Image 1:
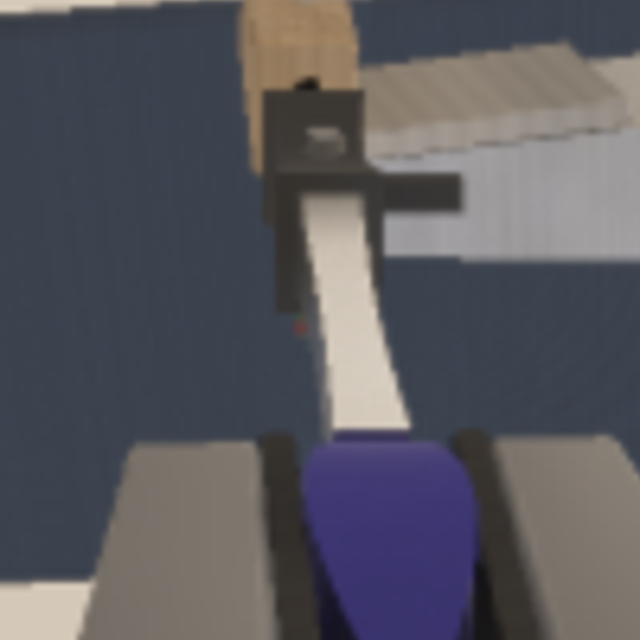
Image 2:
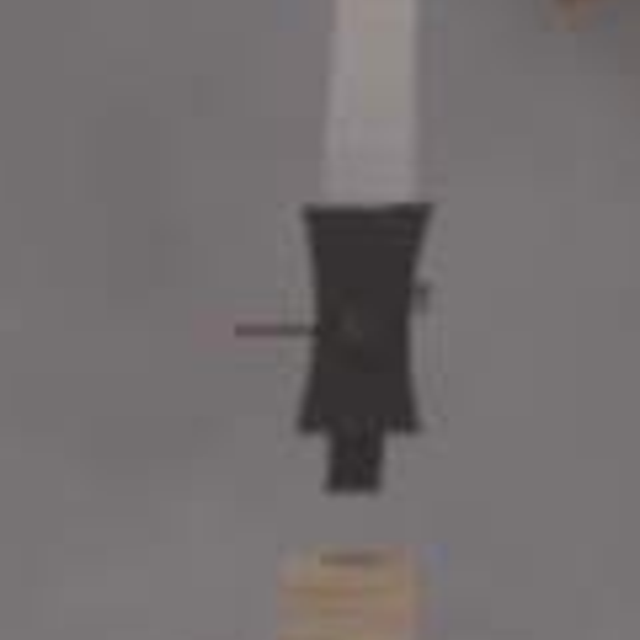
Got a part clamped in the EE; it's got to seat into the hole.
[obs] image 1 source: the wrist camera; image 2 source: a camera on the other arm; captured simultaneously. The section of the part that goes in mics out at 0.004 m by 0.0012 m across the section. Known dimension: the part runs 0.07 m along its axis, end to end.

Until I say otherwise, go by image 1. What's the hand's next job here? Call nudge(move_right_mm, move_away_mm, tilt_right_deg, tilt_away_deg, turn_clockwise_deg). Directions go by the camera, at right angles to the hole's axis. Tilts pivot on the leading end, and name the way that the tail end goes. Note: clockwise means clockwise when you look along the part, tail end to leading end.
nudge(0.0, 0.0, 0, 0, 0)
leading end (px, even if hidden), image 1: [309, 132]
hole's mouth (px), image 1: [305, 108]
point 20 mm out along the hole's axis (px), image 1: [324, 217]
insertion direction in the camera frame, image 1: [-0.04, -0.33, 0.94]
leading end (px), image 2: [353, 493]
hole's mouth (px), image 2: [350, 559]
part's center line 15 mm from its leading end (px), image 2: [362, 273]
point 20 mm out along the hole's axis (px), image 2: [363, 271]
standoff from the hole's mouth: 5 mm
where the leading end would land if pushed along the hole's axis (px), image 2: [350, 559]
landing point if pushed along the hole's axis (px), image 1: [305, 108]
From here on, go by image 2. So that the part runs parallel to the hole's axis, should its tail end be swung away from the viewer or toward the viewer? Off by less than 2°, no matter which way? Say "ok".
ok
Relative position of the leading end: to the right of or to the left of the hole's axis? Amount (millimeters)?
0 mm
